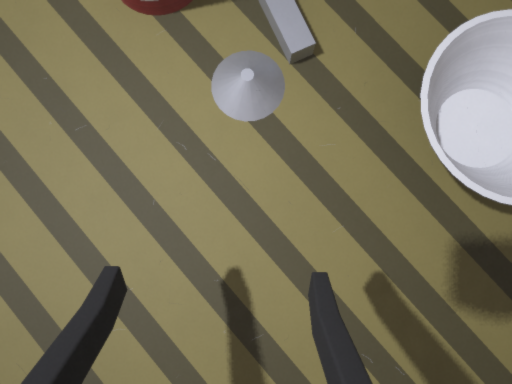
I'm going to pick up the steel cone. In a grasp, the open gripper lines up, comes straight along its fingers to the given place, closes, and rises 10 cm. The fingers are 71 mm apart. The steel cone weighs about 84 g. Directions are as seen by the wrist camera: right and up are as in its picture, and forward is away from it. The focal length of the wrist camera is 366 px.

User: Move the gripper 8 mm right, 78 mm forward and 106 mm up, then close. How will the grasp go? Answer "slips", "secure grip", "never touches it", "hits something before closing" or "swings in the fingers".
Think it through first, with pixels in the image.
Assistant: Open fingertips: (184, 70) and (303, 73)
Their height above the table: 13 mm
Way in: clear.
The fingers overlap it by 8 mm from their tips.
They meet a corner or a slope.
That's too steep for friction to hold.
Answer: slips
